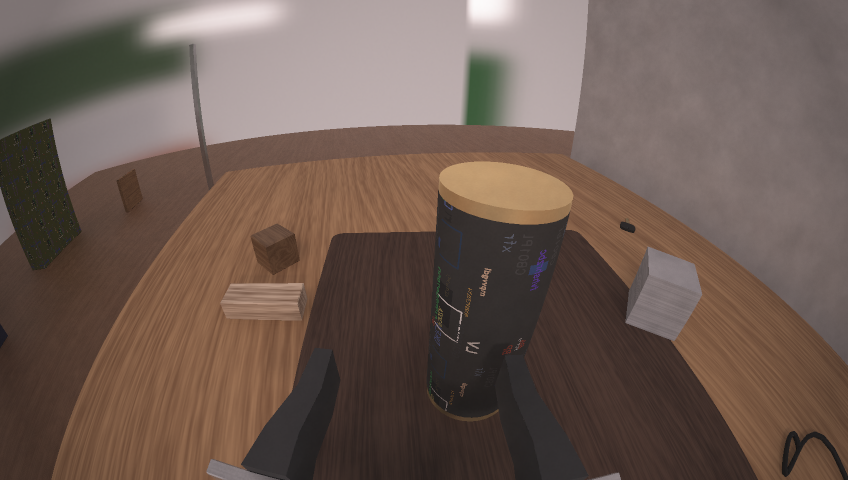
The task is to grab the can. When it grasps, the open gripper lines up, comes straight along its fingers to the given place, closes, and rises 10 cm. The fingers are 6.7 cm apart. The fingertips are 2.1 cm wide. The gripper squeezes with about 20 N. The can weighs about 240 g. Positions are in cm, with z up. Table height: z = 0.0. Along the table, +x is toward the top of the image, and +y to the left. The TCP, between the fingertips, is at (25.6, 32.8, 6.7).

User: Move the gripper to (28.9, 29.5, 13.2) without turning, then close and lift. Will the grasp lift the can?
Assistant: Yes.
